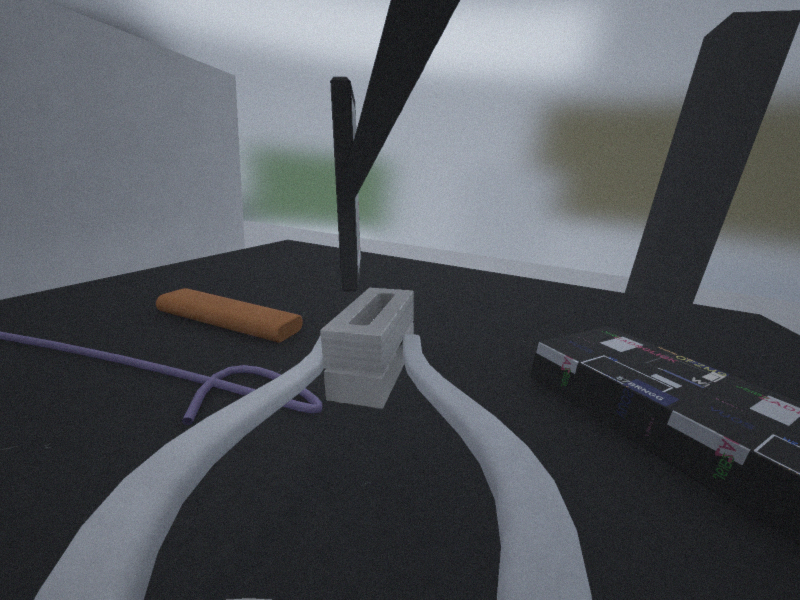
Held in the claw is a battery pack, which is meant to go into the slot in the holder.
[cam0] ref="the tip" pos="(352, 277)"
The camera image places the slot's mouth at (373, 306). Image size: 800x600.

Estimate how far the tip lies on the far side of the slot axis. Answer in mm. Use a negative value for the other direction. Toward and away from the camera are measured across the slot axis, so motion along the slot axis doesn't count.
4
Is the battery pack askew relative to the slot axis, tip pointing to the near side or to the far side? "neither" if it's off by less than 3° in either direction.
neither
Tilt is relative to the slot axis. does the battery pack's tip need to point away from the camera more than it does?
no
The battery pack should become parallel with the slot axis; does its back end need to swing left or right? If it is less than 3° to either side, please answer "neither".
neither
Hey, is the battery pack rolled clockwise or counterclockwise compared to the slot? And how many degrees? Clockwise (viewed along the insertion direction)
18° counterclockwise
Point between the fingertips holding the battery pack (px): (348, 198)
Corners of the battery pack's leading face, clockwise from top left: (349, 266), (358, 266), (355, 291), (344, 291)
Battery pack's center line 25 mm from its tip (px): (349, 217)
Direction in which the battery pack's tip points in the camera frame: [-0.01, 0.94, 0.35]
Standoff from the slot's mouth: 12 mm
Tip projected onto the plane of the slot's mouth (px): (353, 304)
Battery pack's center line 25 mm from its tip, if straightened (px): (349, 217)
